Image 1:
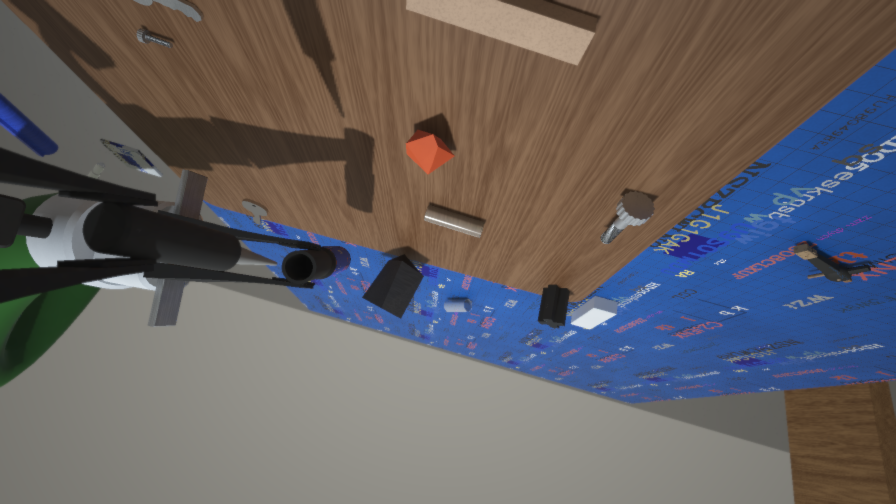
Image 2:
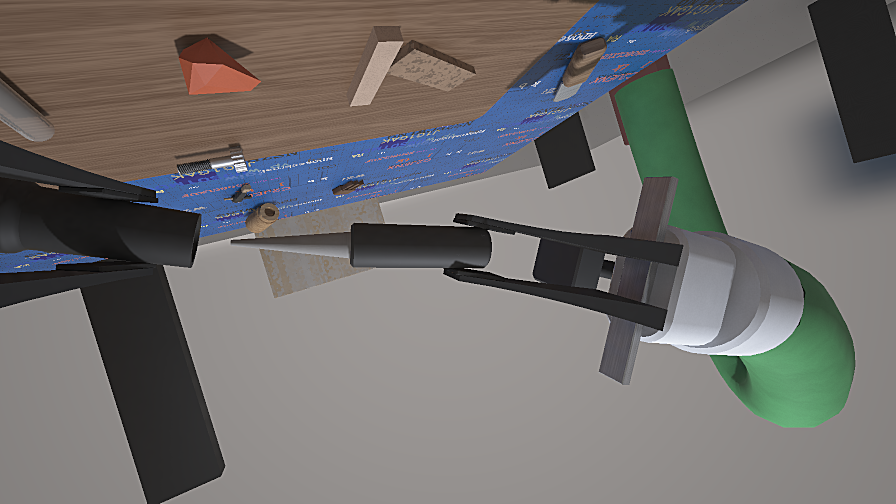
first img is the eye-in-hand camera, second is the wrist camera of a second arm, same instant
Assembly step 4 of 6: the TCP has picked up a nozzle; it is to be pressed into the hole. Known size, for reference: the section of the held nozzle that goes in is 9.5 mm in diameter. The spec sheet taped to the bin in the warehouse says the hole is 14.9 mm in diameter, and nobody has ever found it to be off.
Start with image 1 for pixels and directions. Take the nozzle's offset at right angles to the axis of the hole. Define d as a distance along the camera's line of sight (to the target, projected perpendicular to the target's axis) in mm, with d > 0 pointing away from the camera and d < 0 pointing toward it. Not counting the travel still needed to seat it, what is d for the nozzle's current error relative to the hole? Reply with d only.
8.0

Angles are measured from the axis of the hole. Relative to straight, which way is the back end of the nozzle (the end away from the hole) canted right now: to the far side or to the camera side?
Far side

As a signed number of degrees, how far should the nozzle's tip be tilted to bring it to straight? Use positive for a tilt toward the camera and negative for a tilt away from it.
-10°

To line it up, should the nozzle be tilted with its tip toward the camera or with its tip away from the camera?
Tilt it 10° with its tip away from the camera.

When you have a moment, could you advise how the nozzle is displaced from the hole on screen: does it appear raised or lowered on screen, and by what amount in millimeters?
Raised, 4.0 mm

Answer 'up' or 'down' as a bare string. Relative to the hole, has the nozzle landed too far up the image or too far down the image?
up

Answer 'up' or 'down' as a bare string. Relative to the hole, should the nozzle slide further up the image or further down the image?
down

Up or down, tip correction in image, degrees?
Up 12°
